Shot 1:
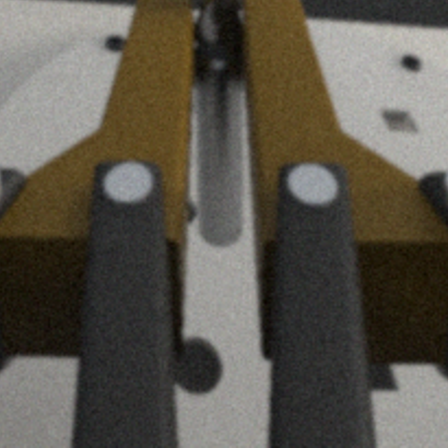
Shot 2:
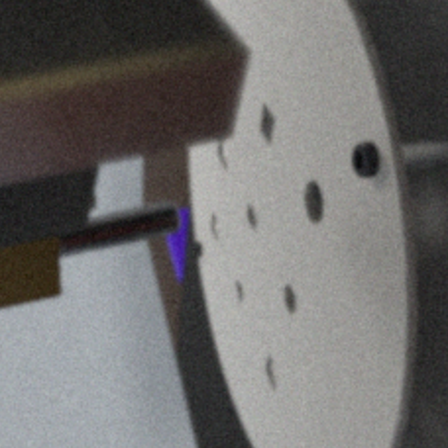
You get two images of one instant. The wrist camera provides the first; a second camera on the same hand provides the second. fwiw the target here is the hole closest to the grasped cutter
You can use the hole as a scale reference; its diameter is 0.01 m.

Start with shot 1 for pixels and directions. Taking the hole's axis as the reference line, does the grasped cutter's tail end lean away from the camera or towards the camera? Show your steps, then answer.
If it were straight, the grasped cutter would be seen about 44° from end-on
It's seen about 41° from end-on
Its tail end leans 44 - 41 = 3° towards the camera, so its leading end points away from the camera
=> Towards

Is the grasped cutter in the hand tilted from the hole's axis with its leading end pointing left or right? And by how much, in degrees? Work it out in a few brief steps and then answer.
Leading end at (220, 229)
30 mm back along its center line: (218, 79)
If it were straight, that would be at (249, 77)
The difference has a component of 29.4 px left
At about 6.4 px/mm, that's 29.4 / 6.4 = 4.6 mm
Its tail end leans asin(4.6 / 30) = 9° that way, so its leading end points right
=> Right, 9°
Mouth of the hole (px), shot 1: (195, 364)
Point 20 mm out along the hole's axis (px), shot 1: (211, 277)
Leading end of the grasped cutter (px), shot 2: (175, 216)
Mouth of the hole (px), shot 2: (313, 202)
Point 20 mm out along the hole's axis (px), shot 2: (224, 212)
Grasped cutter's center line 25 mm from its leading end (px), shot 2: (69, 238)
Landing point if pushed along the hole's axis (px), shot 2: (314, 201)
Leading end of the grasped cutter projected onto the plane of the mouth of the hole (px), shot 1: (194, 368)

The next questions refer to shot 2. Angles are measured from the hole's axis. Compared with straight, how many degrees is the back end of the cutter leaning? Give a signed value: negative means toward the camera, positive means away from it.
-8°
